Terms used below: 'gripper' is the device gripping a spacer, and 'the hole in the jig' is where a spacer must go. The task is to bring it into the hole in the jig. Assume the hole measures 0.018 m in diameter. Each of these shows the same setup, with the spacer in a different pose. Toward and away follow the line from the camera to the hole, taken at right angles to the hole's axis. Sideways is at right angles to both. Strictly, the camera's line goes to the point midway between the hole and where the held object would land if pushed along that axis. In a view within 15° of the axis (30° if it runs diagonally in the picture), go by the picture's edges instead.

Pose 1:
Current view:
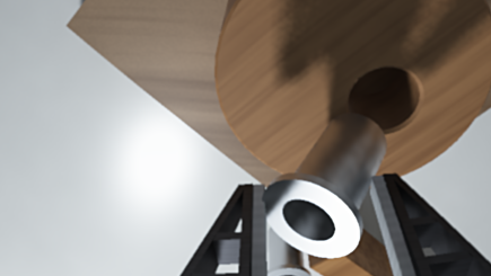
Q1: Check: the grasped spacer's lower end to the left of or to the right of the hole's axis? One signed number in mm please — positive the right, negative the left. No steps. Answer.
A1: -10
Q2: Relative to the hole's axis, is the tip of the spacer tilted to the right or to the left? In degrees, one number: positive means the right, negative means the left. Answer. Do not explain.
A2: 27

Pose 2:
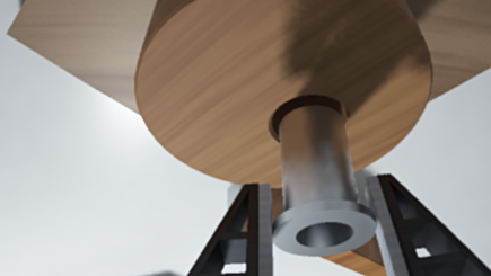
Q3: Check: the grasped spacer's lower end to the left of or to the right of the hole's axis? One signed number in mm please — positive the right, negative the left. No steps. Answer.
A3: 0
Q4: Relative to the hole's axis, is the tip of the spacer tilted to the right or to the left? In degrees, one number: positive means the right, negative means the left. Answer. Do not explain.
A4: 0
